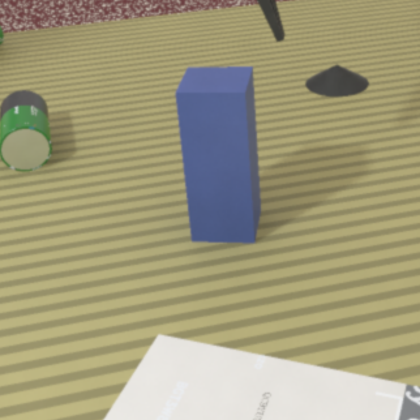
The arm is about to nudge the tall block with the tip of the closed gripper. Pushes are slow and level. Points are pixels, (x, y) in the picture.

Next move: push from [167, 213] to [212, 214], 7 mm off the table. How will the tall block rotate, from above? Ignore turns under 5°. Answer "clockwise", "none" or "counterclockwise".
none
